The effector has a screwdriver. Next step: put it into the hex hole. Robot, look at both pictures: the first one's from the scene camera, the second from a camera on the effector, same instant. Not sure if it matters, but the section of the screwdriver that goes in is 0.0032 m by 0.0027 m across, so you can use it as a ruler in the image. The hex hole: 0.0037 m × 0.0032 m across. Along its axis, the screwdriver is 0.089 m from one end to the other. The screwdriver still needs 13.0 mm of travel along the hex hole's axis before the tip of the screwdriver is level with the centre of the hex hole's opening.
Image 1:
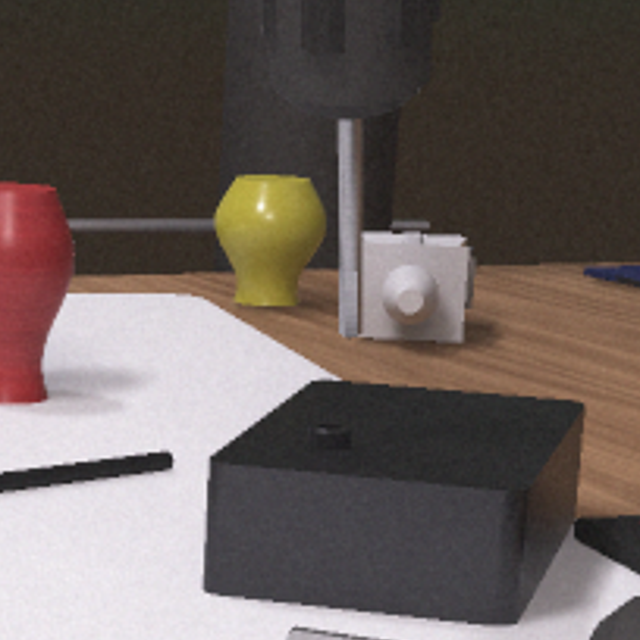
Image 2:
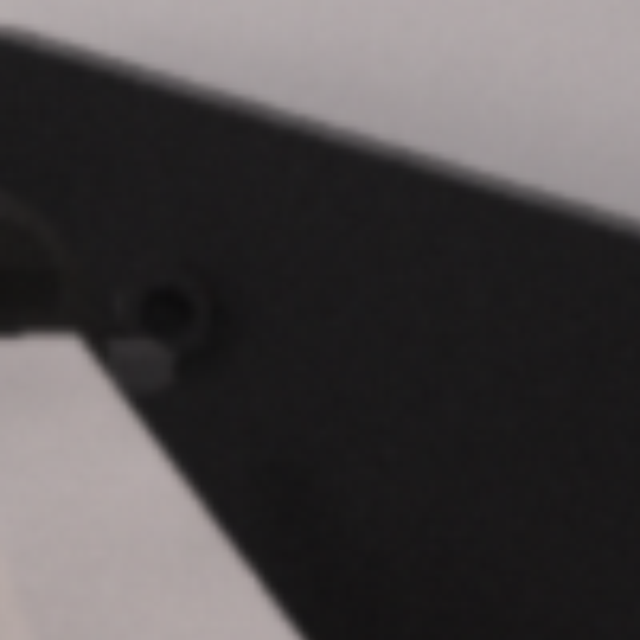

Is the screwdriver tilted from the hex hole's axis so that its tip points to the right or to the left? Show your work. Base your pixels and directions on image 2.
Tip at [152, 367]
10 mm back along its center line: [95, 368]
If it were straight, that would be at [147, 386]
The difference has a component of 53.2 px to the left
At about 17.93 px/mm, that's 53.2 / 17.93 = 3.0 mm
Its rear end leans asin(3.0 / 10) = 17° that way, so its tip points to the right
So: Right
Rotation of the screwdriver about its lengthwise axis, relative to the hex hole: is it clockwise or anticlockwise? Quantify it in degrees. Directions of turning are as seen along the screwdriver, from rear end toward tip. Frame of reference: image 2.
Can't tell exactly from this view: somewhere between 7° anticlockwise and 37° anticlockwise. A closer look or another angle would help.
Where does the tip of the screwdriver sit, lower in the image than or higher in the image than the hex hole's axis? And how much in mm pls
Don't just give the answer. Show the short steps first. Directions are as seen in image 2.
Tip at [152, 367], hex hole at [166, 313]
Gap along the axis ≈ 13.0 mm
Pushed straight in, it lands at [158, 344]
Its miss has a component of 31.1 px toward the bottom of the picture
Scale that way ≈ 16.14 px/mm
Offset = 31.1 / 16.14 = 1.9 mm
So: Lower, 1.9 mm
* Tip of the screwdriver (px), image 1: [350, 334]
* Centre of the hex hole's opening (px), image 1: [330, 426]
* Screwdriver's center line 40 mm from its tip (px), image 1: [349, 52]
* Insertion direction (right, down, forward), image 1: [-0.03, 0.96, 0.27]
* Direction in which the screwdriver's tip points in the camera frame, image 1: [0.07, 0.84, 0.54]
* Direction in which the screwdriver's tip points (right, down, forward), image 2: [0.48, 0.02, 0.88]
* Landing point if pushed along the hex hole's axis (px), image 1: [344, 427]
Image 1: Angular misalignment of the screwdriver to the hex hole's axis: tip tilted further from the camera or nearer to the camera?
Further
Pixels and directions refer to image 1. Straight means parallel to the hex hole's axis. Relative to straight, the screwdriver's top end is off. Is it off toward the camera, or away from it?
toward
